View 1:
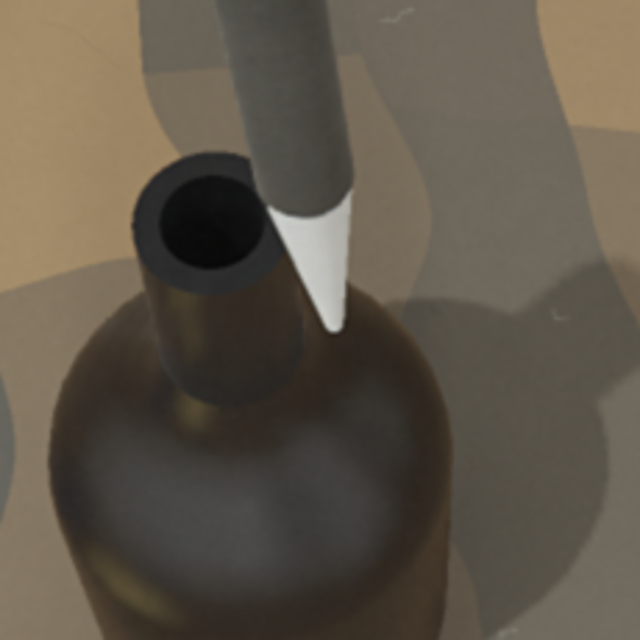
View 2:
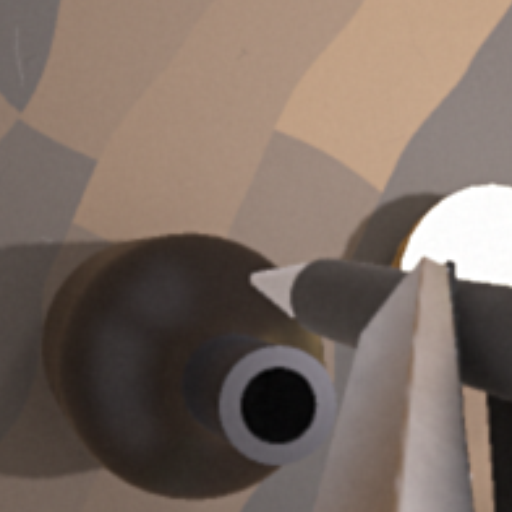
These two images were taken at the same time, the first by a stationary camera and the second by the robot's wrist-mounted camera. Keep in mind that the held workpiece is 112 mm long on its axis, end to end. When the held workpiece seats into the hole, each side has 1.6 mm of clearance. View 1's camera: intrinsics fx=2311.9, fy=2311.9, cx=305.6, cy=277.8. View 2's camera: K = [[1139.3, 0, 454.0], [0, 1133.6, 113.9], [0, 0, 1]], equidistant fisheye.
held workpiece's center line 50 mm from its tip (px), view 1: (286,83)
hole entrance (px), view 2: (278,405)
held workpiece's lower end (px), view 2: (256,279)
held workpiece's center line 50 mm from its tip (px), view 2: (377,309)
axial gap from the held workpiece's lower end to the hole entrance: 2.7 mm
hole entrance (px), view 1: (212,222)

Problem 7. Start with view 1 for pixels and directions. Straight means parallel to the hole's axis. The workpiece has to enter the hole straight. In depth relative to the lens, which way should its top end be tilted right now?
Toward the lens

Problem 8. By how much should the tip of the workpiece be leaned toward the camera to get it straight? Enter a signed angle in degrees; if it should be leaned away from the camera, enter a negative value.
-2°
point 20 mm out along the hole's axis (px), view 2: (315,421)

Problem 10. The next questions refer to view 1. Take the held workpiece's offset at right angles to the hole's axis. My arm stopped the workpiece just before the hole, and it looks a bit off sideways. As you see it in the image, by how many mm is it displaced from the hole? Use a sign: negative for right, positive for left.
-12.6 mm

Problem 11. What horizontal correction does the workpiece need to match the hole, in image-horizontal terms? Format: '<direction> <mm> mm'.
left 12.6 mm
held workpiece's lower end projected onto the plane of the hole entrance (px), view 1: (335,333)
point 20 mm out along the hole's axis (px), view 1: (198,137)

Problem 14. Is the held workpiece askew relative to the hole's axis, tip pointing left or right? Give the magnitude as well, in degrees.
right, 3 degrees

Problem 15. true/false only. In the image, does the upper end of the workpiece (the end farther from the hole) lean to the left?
true
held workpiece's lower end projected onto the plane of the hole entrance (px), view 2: (252,278)
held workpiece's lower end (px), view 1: (334,323)
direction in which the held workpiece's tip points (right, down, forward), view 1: [0.10, 0.47, 0.88]

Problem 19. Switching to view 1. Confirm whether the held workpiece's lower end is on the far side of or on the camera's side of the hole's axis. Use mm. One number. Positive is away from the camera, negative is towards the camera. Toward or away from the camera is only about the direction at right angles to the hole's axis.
-16.2

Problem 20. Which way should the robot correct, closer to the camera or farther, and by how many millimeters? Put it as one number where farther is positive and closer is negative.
+16.2 mm

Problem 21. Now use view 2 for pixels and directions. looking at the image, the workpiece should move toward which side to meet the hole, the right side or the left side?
the right side

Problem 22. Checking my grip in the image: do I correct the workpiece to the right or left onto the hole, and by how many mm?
Right, 4.3 mm
